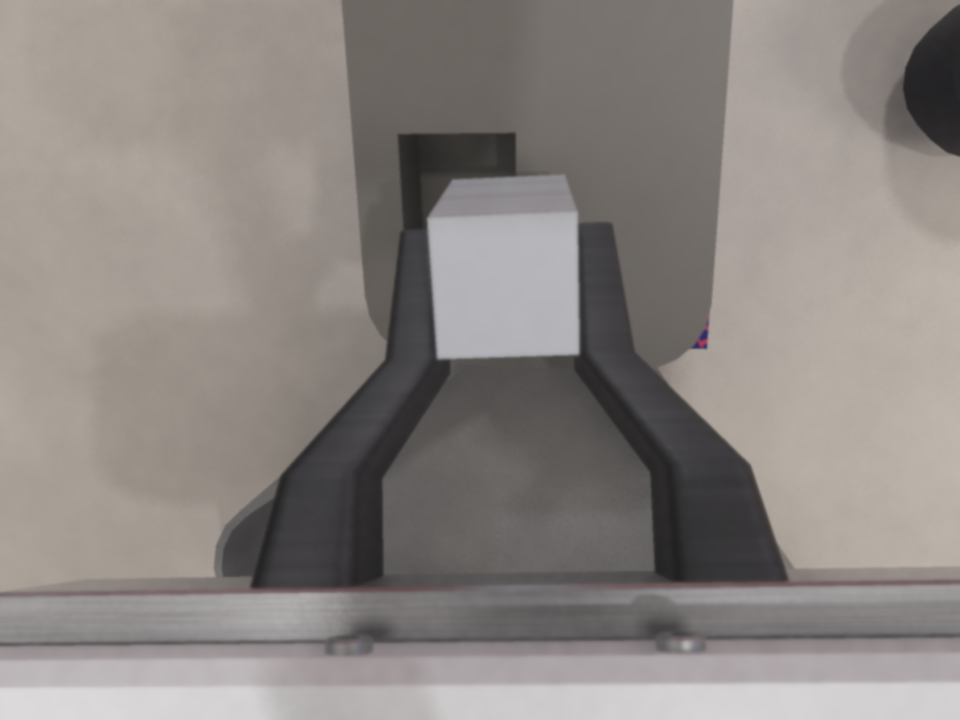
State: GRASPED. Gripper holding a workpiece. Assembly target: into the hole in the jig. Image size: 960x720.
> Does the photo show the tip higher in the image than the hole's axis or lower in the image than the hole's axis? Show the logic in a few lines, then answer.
Tip at (510,232), hole at (458,193)
Gap along the axis ≈ 8.8 mm
Pushed straight in, it lands at (517,221)
Its miss has a component of 25.2 px down in the image
Scale that way ≈ 6.15 px/mm
Offset = 25.2 / 6.15 = 4.1 mm
So: lower

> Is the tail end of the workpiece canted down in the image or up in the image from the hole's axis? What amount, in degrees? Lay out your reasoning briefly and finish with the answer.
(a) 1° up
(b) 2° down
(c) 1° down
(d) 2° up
Tip at (510,232)
30 mm back along its center line: (505,279)
If it were straight, that would be at (476,286)
The difference has a component of 8.4 px up in the image
At about 8.06 px/mm, that's 8.4 / 8.06 = 1.0 mm
Its tail end leans asin(1.0 / 30) = 2° that way, so its tip points down in the image
So: d

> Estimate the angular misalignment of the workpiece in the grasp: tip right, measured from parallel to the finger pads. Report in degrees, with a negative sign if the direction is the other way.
0

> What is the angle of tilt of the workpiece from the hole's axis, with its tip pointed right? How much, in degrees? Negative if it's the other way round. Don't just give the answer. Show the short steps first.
Tip at (510,232)
30 mm back along its center line: (505,279)
If it were straight, that would be at (476,286)
The difference has a component of 29.1 px right
At about 8.25 px/mm, that's 29.1 / 8.25 = 3.5 mm
Its tail end leans asin(3.5 / 30) = 7° that way, so its tip points left
So: -7

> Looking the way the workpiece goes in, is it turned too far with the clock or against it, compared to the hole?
Against it

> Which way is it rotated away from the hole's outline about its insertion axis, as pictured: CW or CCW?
CCW
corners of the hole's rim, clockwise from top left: (397,133), (515,132), (517,252), (404,250)
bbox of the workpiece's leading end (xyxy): [452, 174, 566, 288]
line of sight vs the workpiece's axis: 11°
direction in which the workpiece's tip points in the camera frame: [0.05, -0.33, 0.94]
